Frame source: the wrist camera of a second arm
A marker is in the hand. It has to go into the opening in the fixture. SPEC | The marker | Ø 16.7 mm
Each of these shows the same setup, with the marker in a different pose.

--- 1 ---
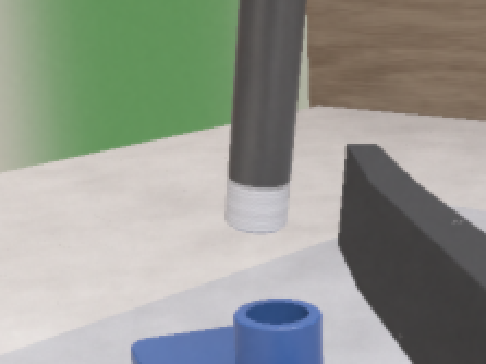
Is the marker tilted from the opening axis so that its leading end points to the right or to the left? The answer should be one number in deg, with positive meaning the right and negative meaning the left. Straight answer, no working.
-6
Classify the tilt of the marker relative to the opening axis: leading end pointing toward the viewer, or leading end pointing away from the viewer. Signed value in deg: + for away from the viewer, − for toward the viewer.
+6
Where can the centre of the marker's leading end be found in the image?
x=255, y=223
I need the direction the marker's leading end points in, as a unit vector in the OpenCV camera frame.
[-0.03, 0.93, 0.36]

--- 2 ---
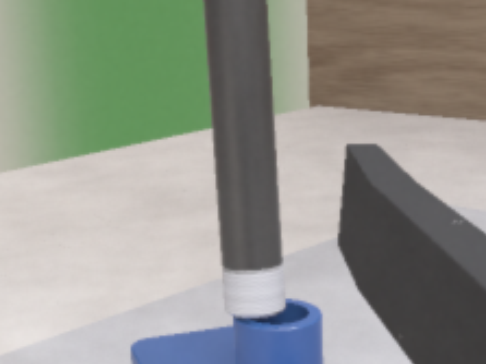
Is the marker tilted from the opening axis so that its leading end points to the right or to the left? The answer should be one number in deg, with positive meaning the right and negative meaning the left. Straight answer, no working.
+1
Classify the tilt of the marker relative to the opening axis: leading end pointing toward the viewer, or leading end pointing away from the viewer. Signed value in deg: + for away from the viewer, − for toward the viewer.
-5
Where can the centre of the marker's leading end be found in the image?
x=255, y=310
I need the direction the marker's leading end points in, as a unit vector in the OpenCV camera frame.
[0.08, 0.99, 0.15]

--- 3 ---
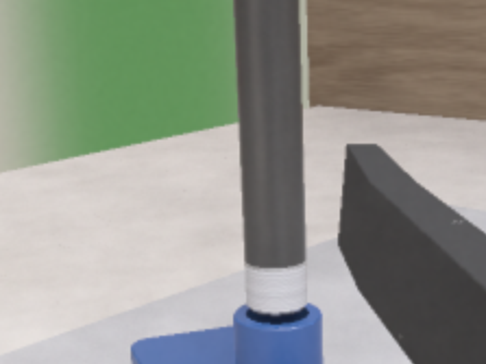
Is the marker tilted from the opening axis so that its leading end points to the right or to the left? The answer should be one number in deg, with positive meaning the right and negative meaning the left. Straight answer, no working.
0
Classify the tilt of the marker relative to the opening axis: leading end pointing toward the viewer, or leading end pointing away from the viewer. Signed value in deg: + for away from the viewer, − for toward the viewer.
0
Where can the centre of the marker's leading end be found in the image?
x=276, y=305
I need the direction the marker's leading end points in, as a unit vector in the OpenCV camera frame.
[0.07, 0.97, 0.24]

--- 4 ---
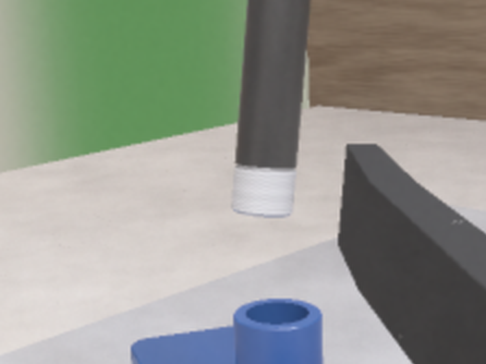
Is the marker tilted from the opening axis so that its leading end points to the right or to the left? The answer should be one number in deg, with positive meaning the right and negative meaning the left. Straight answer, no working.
-7
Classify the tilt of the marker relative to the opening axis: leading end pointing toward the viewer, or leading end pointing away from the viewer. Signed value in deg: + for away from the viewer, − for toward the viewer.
-7
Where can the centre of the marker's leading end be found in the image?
x=261, y=213
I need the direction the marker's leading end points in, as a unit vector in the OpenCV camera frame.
[-0.06, 0.99, 0.14]

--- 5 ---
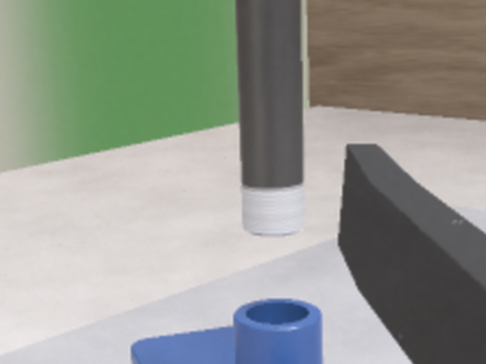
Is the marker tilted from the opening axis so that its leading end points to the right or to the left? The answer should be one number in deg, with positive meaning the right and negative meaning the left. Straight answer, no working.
-1
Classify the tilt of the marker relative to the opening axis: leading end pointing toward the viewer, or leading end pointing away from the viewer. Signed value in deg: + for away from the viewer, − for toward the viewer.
0
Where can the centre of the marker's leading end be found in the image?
x=273, y=229
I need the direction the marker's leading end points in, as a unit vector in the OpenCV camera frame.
[0.06, 0.97, 0.25]

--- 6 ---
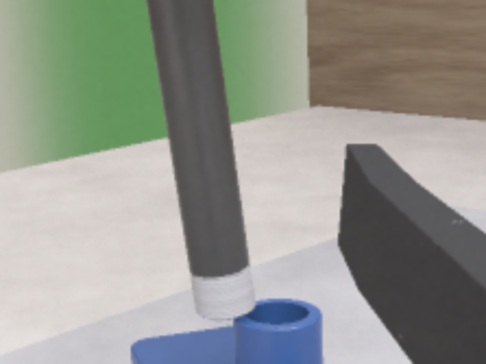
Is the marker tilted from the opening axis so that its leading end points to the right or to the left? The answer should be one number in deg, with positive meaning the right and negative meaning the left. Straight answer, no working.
+5
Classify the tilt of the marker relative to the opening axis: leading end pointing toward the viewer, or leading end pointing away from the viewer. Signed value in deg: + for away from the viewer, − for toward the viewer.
+4
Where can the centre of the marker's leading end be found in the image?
x=226, y=309
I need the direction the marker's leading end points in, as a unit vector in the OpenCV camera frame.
[0.16, 0.94, 0.30]

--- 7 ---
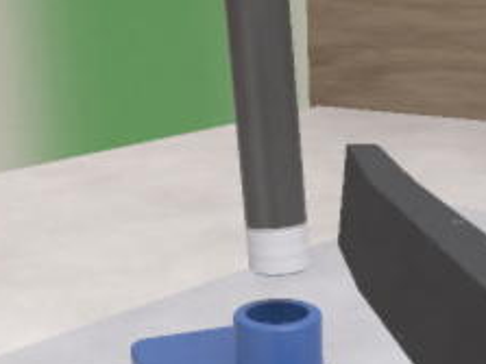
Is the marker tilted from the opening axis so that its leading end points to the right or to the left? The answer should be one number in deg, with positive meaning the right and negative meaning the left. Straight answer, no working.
+3
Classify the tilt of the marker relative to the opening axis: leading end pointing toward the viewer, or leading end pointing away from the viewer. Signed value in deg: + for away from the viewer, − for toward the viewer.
-3
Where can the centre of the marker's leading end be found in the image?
x=280, y=269
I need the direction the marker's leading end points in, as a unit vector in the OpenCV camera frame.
[0.11, 0.98, 0.18]

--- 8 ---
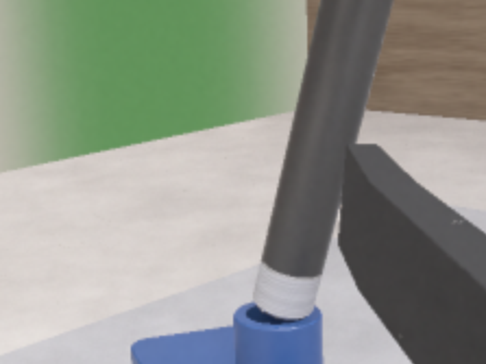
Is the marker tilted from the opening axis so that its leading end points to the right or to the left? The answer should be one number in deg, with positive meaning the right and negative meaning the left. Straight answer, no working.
-14
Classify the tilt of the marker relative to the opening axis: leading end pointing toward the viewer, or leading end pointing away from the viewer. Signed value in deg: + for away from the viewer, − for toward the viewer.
+9
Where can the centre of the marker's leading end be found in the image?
x=282, y=304
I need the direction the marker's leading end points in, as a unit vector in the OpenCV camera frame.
[-0.15, 0.90, 0.42]
